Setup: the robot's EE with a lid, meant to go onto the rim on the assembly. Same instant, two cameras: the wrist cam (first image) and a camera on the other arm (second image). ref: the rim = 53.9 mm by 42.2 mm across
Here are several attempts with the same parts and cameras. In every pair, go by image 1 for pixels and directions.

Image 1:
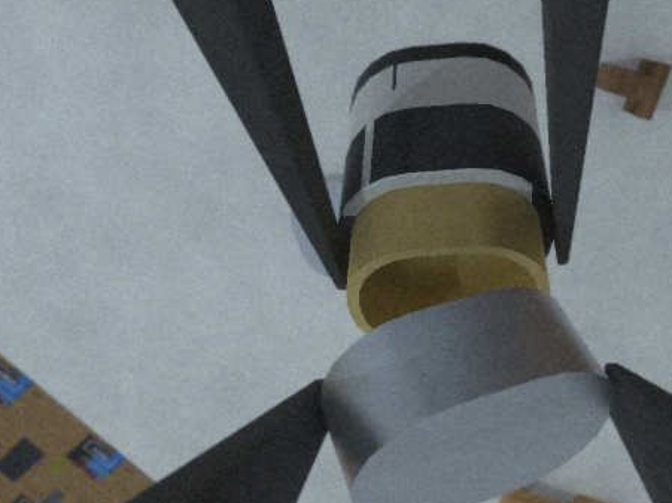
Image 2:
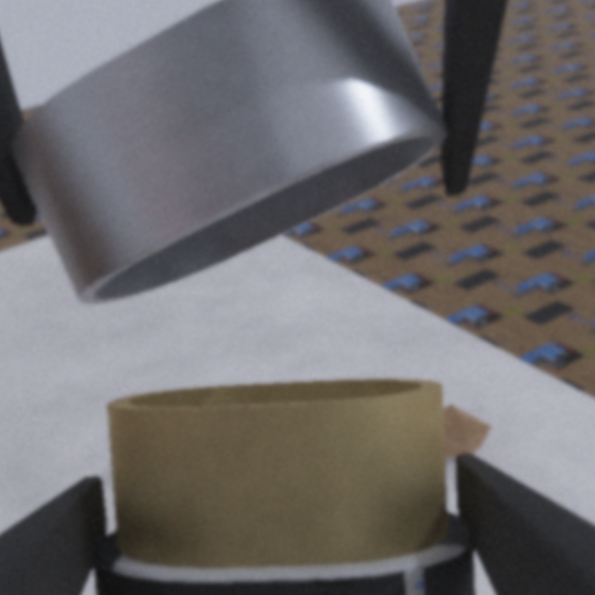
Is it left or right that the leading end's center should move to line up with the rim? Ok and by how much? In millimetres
0.9 mm right
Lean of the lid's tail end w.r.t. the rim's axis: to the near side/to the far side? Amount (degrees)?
1 degree to the near side
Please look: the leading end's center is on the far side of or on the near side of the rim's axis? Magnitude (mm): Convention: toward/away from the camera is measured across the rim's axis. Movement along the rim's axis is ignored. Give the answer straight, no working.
8.2 mm to the near side
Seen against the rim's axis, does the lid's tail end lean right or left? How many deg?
21 degrees right
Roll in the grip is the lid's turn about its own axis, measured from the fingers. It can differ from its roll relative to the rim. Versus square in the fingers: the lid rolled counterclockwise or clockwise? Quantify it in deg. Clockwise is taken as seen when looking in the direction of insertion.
7 degrees clockwise
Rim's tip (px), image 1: x=448, y=302
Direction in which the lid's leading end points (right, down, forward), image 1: [-0.36, -0.72, 0.59]

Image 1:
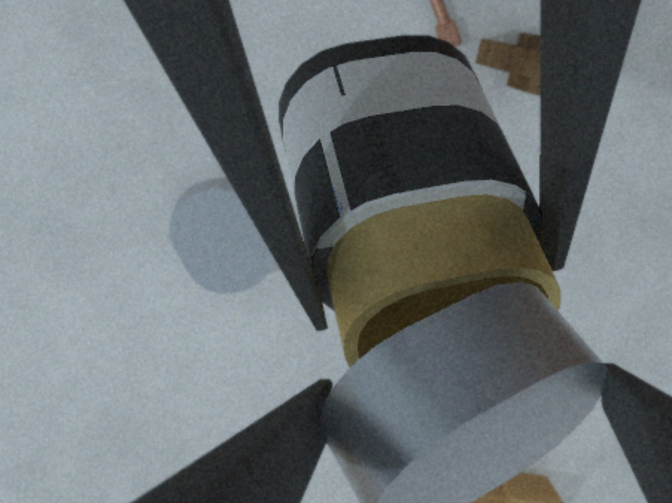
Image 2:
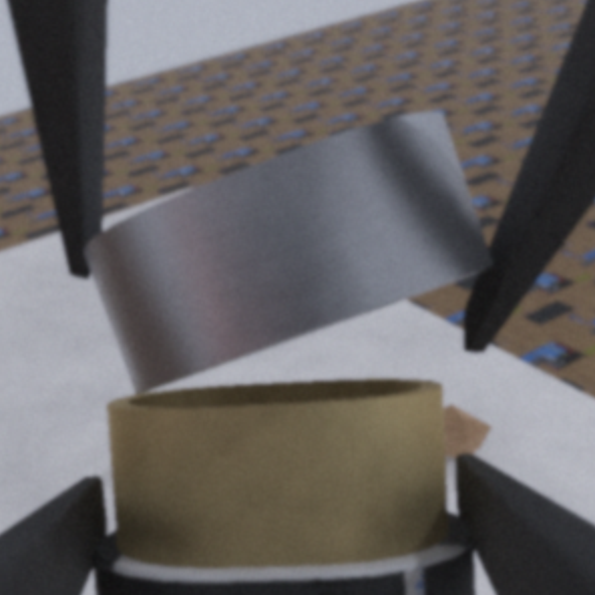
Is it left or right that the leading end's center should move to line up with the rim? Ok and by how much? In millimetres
6.7 mm right
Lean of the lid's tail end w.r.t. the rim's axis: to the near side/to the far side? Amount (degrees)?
3 degrees to the far side
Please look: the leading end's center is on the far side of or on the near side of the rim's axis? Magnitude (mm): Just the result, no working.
1.3 mm to the near side
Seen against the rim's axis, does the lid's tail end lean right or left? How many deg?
16 degrees right
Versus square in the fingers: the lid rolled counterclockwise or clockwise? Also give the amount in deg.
6 degrees clockwise
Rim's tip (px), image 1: x=454, y=331
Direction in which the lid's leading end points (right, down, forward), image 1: [-0.52, -0.70, 0.49]

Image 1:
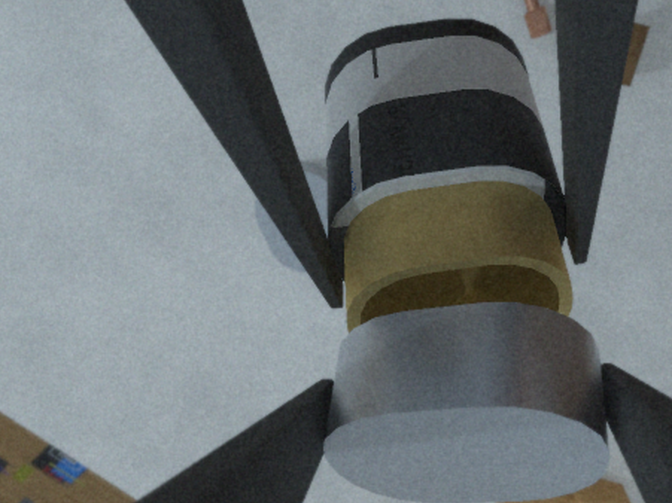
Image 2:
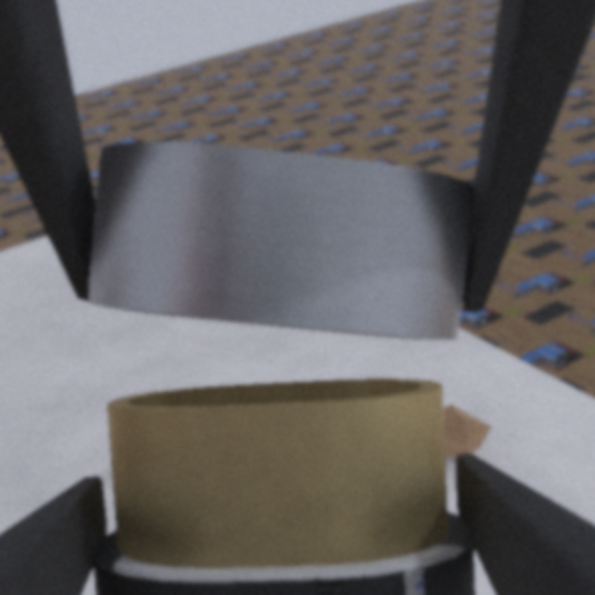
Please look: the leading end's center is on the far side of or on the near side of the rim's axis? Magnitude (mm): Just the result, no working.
3.1 mm to the far side
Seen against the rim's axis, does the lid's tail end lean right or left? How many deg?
9 degrees left
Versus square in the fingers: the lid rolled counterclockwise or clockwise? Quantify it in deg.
10 degrees counterclockwise
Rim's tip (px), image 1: x=460, y=318
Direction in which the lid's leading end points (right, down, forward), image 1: [0.06, -0.81, 0.58]

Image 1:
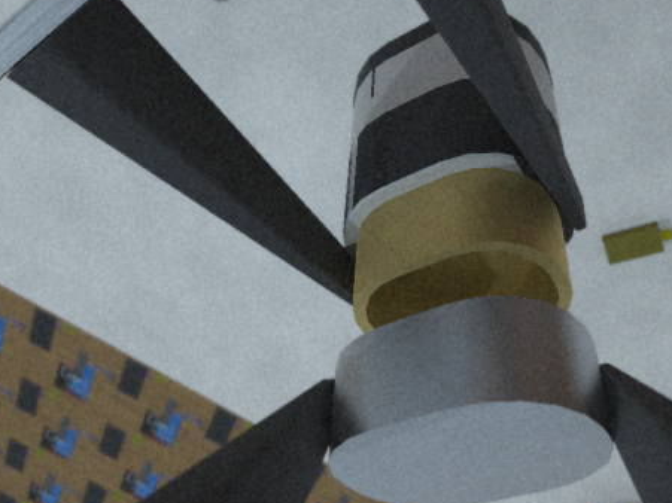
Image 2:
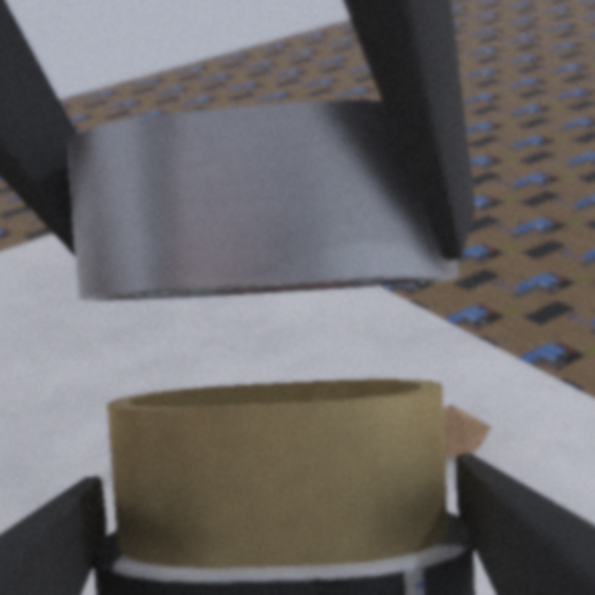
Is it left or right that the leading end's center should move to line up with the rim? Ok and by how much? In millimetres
0.1 mm left
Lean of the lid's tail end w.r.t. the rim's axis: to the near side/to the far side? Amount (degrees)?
0 degrees
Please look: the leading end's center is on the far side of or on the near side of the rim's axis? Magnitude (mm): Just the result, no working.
0.0 mm
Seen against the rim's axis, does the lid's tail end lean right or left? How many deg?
0 degrees
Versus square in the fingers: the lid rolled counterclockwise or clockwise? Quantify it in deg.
24 degrees counterclockwise
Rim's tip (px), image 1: x=461, y=308
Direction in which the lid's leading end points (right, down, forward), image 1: [-0.01, -0.82, 0.57]

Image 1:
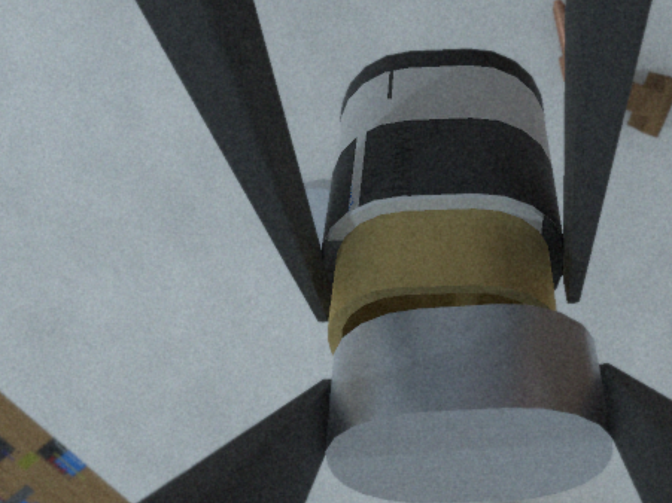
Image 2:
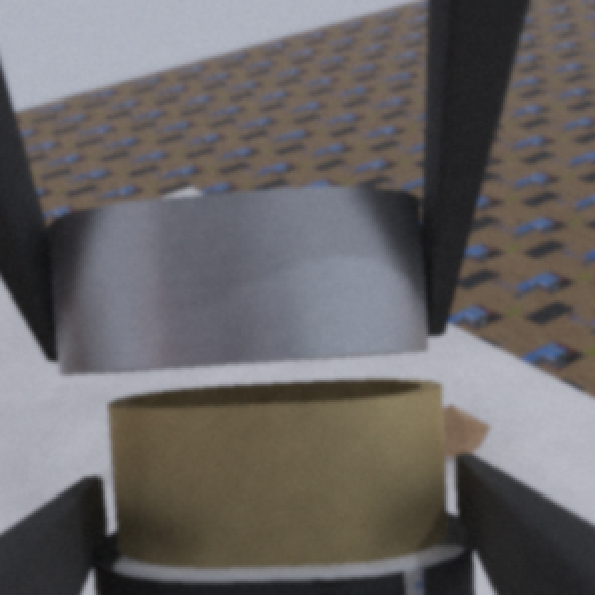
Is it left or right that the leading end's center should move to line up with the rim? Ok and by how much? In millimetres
4.8 mm left
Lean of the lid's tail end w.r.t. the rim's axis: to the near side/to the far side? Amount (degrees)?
3 degrees to the far side
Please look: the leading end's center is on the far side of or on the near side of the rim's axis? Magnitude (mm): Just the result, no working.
2.1 mm to the far side
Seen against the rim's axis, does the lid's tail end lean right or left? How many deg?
1 degree right
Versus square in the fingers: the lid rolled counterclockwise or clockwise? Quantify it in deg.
0 degrees
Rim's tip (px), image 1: x=443, y=344
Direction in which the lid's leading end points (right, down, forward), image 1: [-0.01, -0.81, 0.58]

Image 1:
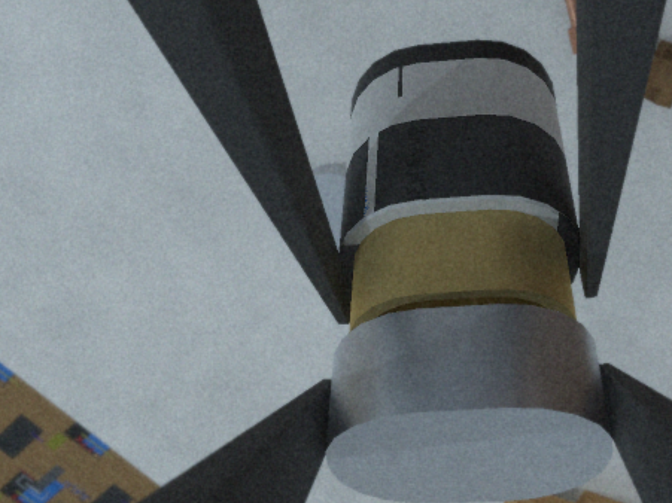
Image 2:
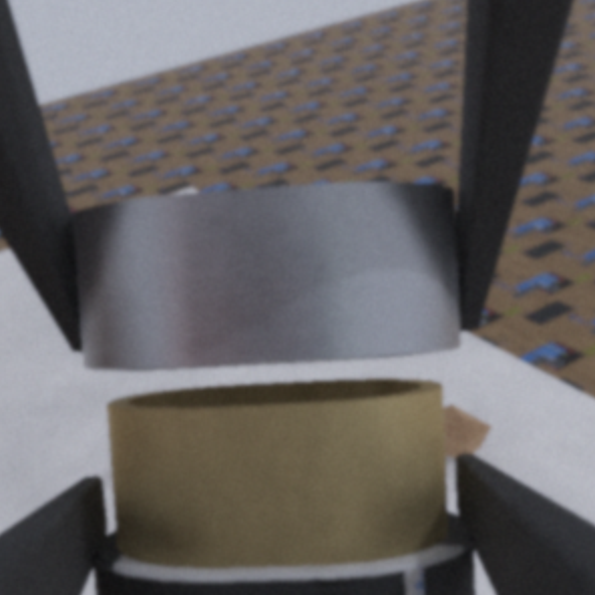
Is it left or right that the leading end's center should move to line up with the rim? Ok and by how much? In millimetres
0.0 mm
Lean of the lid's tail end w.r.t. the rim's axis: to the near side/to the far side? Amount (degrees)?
0 degrees
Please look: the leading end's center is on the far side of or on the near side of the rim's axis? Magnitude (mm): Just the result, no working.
0.0 mm
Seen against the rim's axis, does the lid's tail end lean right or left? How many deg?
0 degrees
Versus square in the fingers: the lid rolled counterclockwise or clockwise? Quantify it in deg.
0 degrees
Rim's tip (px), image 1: x=463, y=345
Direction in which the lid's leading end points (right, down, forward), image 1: [-0.01, -0.81, 0.58]
